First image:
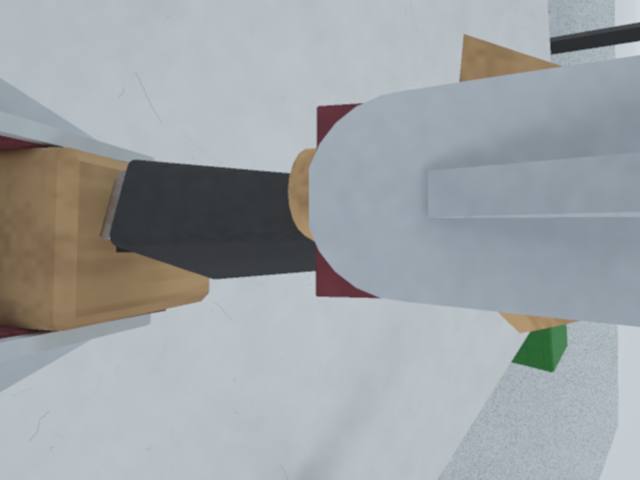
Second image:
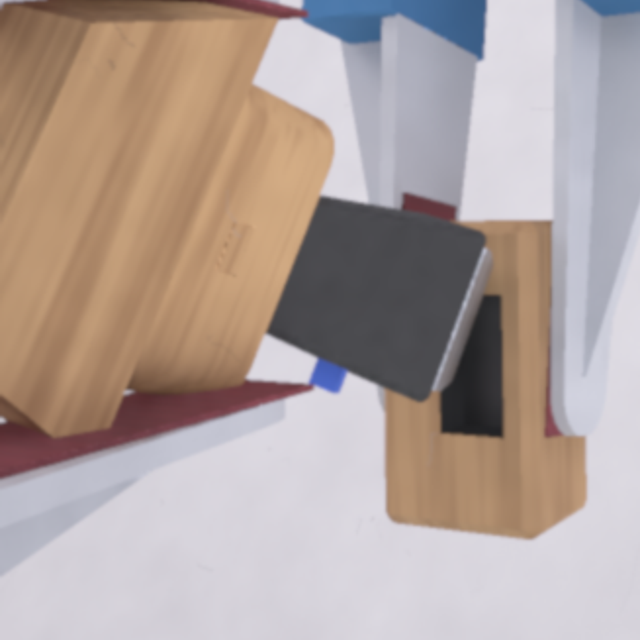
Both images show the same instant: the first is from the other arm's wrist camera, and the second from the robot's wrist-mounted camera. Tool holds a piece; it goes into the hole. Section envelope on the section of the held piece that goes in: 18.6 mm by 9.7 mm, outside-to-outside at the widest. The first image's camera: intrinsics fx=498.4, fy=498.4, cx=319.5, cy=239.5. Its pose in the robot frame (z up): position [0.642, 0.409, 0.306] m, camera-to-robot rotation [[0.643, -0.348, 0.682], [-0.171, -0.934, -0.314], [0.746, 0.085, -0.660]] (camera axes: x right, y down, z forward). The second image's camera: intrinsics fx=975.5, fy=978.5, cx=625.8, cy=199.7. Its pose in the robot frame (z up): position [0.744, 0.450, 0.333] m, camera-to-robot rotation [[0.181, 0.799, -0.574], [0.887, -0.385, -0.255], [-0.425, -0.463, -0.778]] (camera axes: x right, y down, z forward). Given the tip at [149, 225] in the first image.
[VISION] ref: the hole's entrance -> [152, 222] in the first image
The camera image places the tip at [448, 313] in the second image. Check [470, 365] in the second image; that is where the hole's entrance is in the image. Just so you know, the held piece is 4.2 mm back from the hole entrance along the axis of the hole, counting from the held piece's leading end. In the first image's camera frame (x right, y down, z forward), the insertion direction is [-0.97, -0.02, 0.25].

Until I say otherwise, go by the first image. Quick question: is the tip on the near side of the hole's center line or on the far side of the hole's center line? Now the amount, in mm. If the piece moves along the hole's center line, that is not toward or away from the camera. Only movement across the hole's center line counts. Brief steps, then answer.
The first image: tip at [149, 225], hole at [152, 222]
The second image: tip at [448, 313], hole at [470, 365]
Let g be the gap along the axis, d the offset away from the first image's camera, and s the offset downward in the first image
s ≈ 0.4 mm
In the first image it looks -0.5 mm out along the axis: 0.84 g + 0.55 d = -0.5
In the second image it looks -7.3 mm across the axis (down is positive): 0.98 d - 0.21 s = -7.3
Solving: g = 4.2 mm, d = -7.4 mm
So: Near side, 7.4 mm

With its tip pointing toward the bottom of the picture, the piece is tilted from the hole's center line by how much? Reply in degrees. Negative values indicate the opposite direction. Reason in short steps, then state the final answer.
Tip at [149, 225]
20 mm back along its center line: [254, 225]
If it were straight, that would be at [272, 227]
The difference has a component of 1.7 px toward the top of the picture
At about 7.22 px/mm, that's 1.7 / 7.22 = 0.2 mm
Its back end leans asin(0.2 / 20) = 1° that way, so its tip points toward the bottom of the picture
So: 1

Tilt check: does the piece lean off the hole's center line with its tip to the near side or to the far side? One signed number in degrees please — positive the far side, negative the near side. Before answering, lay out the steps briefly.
If it were straight, the piece would be seen about 56° from end-on
It's seen about 42° from end-on
Its back end leans 56 - 42 = 14° to the near side, so its tip points to the far side
So: 14

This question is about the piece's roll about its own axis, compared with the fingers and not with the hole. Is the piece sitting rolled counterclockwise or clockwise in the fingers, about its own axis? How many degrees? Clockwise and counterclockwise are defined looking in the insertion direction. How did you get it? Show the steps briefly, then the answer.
Across its tip, its midline runs from [143, 251] to [155, 200]
Square in the fingers, that would run from [148, 252] to [150, 198]
So it's rolled about 15° clockwise
So: Clockwise, 15°

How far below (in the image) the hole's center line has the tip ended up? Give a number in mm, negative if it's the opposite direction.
0.4

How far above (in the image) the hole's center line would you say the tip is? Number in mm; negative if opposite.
-0.4

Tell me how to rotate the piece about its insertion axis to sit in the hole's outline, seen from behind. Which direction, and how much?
Counterclockwise, 15 degrees

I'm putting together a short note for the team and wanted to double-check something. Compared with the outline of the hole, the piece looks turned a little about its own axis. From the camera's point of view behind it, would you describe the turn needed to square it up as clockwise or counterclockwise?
Counterclockwise

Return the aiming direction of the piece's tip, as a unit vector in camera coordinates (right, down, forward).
[-0.87, -0.01, 0.49]

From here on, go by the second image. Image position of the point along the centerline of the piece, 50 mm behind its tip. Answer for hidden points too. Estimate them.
[134, 214]

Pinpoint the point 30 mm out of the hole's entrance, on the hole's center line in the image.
[319, 403]

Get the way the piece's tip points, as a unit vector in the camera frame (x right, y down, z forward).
[0.38, 0.27, 0.88]

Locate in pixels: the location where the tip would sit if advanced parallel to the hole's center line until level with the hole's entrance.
[465, 310]

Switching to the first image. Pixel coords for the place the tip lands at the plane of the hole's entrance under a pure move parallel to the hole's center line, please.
[125, 224]
